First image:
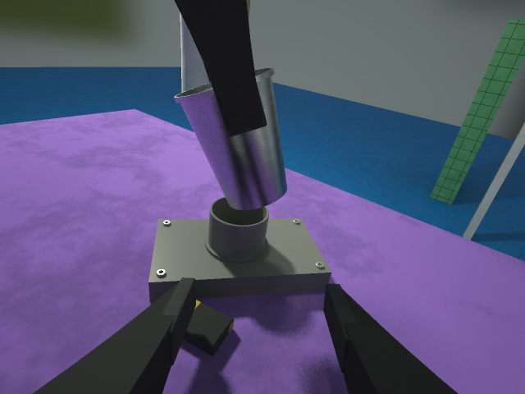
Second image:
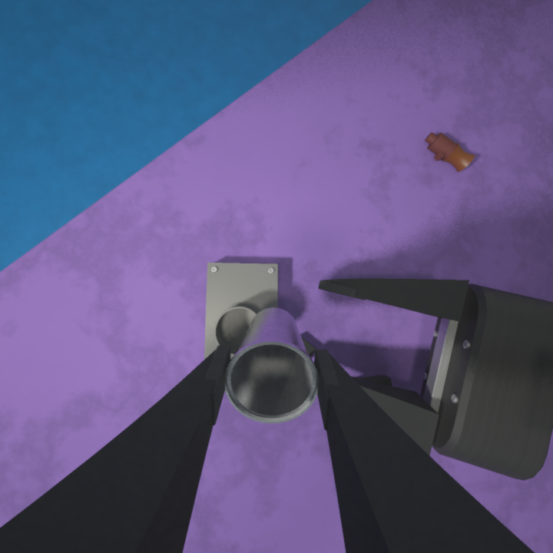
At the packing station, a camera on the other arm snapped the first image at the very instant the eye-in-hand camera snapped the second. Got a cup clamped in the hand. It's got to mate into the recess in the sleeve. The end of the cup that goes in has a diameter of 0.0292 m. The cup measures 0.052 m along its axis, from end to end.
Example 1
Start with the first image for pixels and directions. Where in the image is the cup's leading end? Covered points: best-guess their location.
(257, 193)
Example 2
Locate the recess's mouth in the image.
(239, 209)
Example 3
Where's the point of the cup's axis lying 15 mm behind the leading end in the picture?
(248, 165)
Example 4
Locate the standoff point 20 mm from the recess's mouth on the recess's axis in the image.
(243, 178)
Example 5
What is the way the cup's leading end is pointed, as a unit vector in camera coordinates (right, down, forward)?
[0.25, 0.86, 0.44]
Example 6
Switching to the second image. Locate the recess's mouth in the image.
(238, 331)
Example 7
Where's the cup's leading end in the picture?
(273, 329)
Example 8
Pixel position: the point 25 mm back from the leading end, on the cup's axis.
(272, 351)
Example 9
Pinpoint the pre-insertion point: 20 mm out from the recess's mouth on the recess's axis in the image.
(237, 334)
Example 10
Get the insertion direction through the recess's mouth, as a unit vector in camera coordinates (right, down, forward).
[-0.10, 0.11, 0.99]
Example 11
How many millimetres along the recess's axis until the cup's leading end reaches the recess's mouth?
22.4 mm
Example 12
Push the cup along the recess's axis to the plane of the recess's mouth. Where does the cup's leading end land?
(270, 326)
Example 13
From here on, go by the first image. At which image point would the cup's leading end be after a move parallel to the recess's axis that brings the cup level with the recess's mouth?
(252, 232)
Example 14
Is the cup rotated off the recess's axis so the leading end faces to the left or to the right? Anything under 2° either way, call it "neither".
Right
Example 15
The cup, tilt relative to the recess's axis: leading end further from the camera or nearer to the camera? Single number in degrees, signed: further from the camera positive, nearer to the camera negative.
-2
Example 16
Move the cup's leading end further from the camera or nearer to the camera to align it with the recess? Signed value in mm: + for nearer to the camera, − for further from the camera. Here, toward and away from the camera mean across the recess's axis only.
-20.7
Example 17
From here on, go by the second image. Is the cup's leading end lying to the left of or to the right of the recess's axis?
Right
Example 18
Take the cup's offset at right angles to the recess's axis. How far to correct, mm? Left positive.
22.0 mm
